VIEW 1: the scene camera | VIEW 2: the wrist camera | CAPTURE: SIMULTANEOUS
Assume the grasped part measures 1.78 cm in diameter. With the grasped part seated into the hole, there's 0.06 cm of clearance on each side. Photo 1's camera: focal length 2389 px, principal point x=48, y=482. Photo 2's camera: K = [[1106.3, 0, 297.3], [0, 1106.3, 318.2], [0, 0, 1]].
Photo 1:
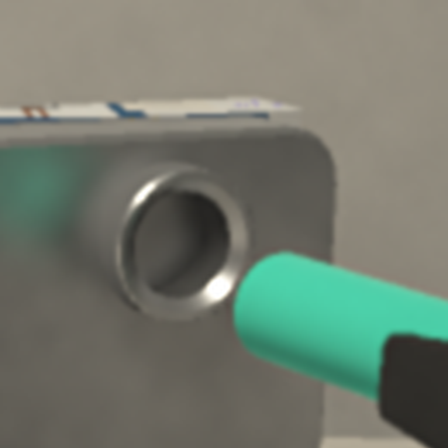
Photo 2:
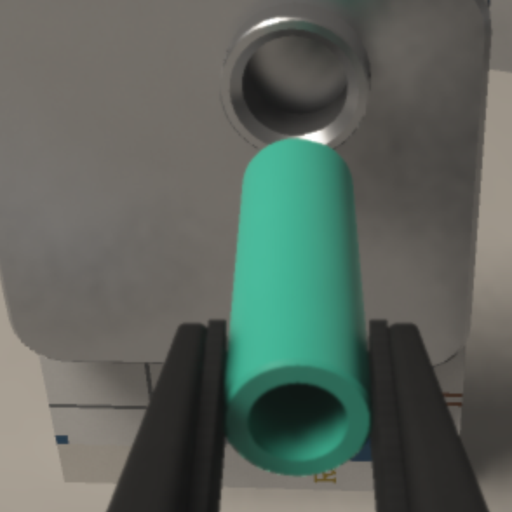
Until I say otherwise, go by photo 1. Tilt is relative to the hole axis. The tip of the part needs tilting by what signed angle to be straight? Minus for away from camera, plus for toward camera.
-4°

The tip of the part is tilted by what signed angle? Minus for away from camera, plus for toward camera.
+4°

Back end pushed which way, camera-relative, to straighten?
Toward the camera.

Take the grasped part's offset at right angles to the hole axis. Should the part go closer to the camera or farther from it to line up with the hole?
Closer

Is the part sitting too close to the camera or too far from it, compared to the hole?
Too far

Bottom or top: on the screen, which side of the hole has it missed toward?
bottom

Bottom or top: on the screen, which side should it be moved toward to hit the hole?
top

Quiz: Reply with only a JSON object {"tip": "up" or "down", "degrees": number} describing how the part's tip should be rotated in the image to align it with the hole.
{"tip": "up", "degrees": 2}

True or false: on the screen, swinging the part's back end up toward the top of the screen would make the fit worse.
True

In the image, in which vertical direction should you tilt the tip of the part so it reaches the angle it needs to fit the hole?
Up
